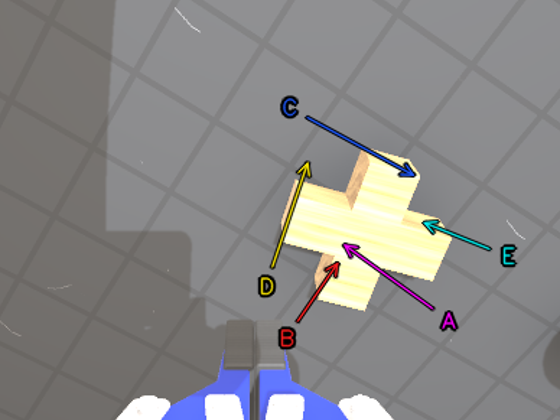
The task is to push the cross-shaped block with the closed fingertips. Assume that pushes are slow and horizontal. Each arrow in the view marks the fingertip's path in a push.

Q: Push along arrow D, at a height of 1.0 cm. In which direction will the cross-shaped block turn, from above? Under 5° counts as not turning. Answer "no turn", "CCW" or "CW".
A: CW
